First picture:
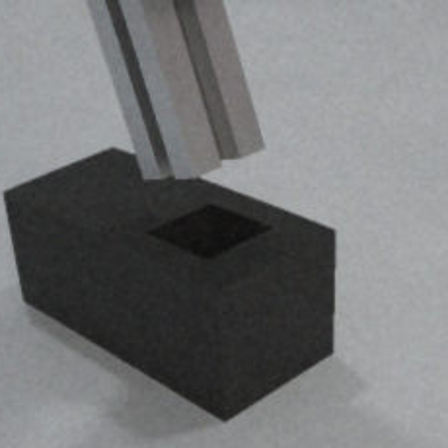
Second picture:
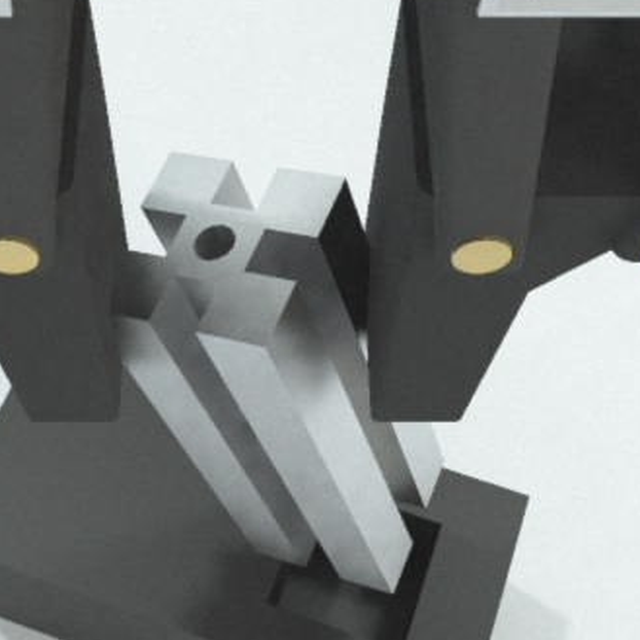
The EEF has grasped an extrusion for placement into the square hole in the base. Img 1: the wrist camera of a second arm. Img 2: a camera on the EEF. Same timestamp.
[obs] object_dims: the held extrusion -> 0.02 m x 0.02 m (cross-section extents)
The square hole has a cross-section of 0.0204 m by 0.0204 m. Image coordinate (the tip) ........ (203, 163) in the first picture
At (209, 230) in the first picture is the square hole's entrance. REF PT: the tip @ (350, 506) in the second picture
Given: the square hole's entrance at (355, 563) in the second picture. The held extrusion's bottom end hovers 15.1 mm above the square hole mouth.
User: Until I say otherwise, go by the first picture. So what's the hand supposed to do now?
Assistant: Swing the extrusion's upper end 12.6° to the right and 12.3° nearer to the camera, pivoting on its tip. Twist it 3.6° anticlockwise, as seen from its upper end. Shift the extrusion 3.3 mm nearer to the camera. Then guide it straight in.

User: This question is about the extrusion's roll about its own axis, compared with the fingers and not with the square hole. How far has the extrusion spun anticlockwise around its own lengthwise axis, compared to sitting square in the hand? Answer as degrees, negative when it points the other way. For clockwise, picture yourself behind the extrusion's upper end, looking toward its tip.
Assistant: -24.4
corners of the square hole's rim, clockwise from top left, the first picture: (146, 232), (211, 203), (273, 227), (207, 260)
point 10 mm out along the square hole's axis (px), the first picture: (207, 190)
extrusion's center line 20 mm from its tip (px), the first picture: (178, 78)
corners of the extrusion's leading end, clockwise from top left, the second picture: (311, 428), (444, 461), (392, 594), (257, 552)
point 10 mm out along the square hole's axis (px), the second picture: (361, 538)
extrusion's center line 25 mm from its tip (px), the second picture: (304, 416)
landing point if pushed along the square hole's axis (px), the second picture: (342, 545)
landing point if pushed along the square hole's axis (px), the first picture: (207, 223)
